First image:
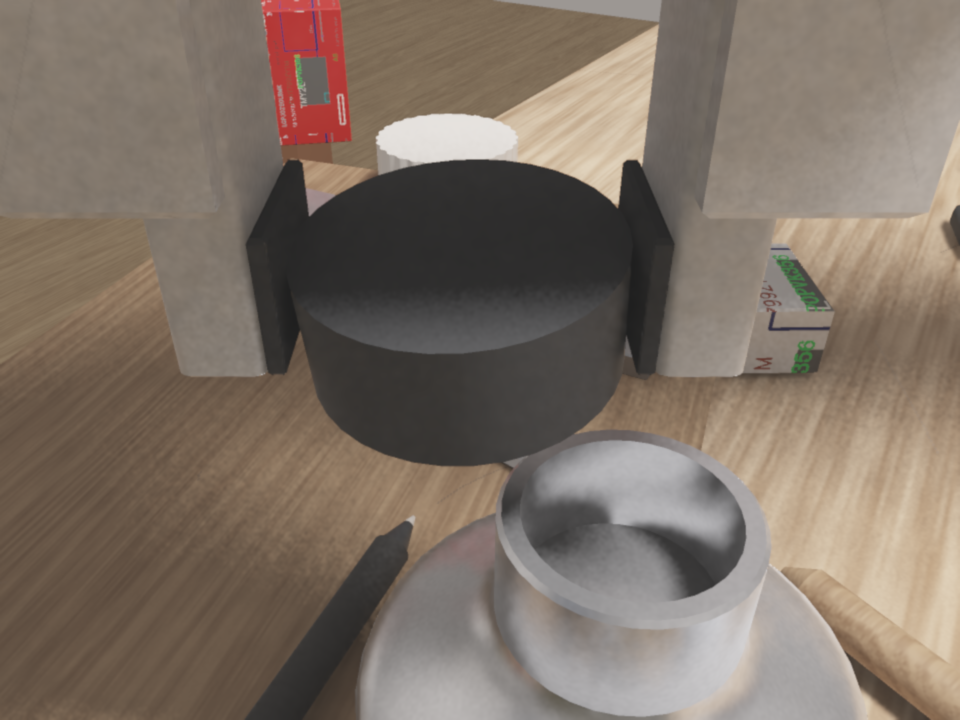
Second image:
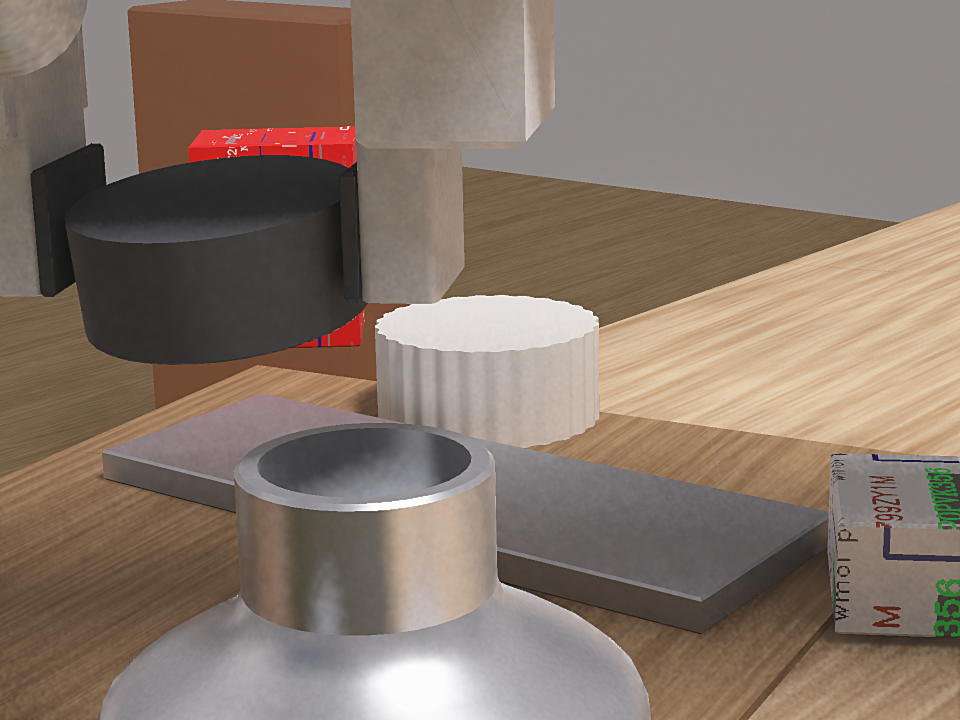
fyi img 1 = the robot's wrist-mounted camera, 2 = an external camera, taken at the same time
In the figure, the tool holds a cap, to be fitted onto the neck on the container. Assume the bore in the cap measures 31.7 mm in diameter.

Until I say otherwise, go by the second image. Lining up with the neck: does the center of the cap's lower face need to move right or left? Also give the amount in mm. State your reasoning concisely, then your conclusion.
Leading end at (229, 311), neck at (364, 460)
Gap along the axis ≈ 15.4 mm
Pushed straight on, it lands at (236, 430)
Its miss has a component of 126.3 px left
Scale that way ≈ 8.21 px/mm
Offset = 126.3 / 8.21 = 15.4 mm
Final answer: right, 15.4 mm
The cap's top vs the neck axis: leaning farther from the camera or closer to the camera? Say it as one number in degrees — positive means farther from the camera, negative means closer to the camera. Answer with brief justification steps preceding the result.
If it were straight, the cap would be seen about 76° from end-on
It's seen about 71° from end-on
Its top leans 76 - 71 = 5° closer to the camera, so its leading end points farther from the camera
Final answer: -5
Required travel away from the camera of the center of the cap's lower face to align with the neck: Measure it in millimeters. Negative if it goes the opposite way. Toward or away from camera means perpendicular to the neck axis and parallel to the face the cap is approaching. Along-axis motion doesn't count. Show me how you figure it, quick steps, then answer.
The second image: leading end at (229, 311), neck at (364, 460)
The first image: leading end at (467, 351), neck at (631, 512)
Let g be the gap along the axis, d the offset away from the second image's camera, and s the offset to the right in the second image
s ≈ -15.4 mm
In the second image it looks 19.1 mm out along the axis: 0.95 g + 0.32 d + 0.01 s = 19.1
In the first image it looks -20.7 mm across the axis (right is positive): -0.5 d + 0.87 s = -20.7
Solving: g = 15.3 mm, d = 14.6 mm
Final answer: -14.6
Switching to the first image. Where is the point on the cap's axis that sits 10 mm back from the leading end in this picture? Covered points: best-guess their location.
(461, 280)
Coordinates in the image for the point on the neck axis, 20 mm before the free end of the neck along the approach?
(652, 370)
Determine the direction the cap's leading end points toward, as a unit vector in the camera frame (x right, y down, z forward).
[0.06, 0.75, 0.66]
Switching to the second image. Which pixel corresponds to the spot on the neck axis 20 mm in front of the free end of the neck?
(357, 297)
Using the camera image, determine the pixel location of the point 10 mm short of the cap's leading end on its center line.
(217, 234)
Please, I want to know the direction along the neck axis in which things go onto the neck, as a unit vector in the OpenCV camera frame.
[0.02, 0.96, 0.27]
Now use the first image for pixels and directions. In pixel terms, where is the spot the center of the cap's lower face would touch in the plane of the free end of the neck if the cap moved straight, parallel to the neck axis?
(468, 454)
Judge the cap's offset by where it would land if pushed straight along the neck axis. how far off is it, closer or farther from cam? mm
farther, 7.9 mm
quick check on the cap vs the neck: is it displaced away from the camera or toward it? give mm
away from the camera, 7.9 mm
